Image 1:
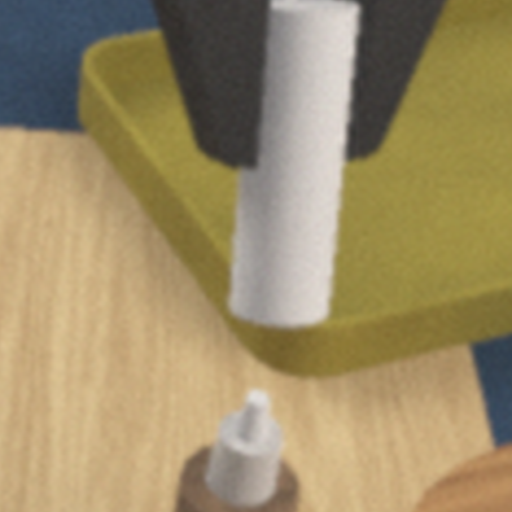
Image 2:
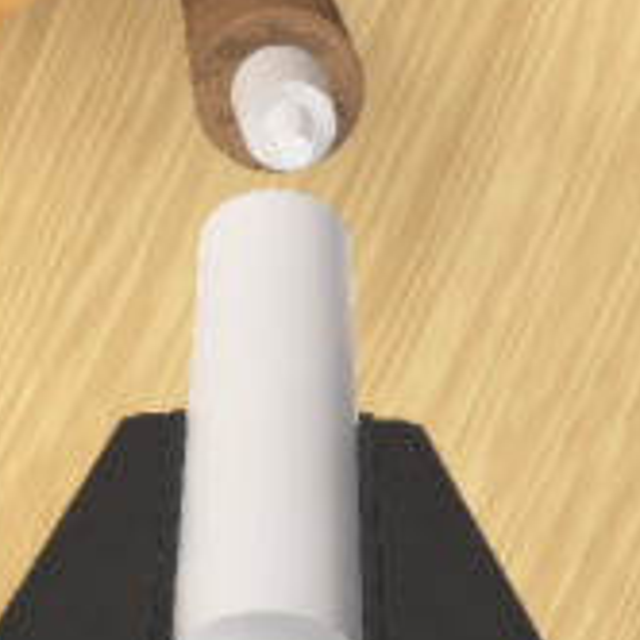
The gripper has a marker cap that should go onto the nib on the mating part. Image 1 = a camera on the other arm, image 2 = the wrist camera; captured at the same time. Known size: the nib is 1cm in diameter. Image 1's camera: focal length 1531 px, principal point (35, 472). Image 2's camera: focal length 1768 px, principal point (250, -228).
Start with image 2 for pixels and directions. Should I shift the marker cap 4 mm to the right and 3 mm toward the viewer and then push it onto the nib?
Not yet. Swing the marker cap's back end 10 deg to the right and 19 deg toward the viewer, pivoting on its leading end. Then make that move, and slide it straight on.
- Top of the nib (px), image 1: (258, 397)
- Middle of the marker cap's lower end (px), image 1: (278, 311)
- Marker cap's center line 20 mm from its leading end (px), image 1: (291, 163)
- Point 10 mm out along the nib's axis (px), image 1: (270, 342)
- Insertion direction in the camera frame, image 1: [-0.05, 0.69, 0.72]
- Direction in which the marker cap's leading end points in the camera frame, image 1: [-0.01, 0.91, 0.42]
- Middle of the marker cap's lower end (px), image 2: (275, 244)
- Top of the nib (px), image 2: (296, 151)
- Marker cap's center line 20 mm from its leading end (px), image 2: (271, 432)
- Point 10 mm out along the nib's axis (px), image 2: (307, 192)
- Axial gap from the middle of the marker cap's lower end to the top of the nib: 12 mm
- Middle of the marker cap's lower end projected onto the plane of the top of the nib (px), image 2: (264, 193)
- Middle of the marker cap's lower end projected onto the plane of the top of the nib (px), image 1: (264, 374)
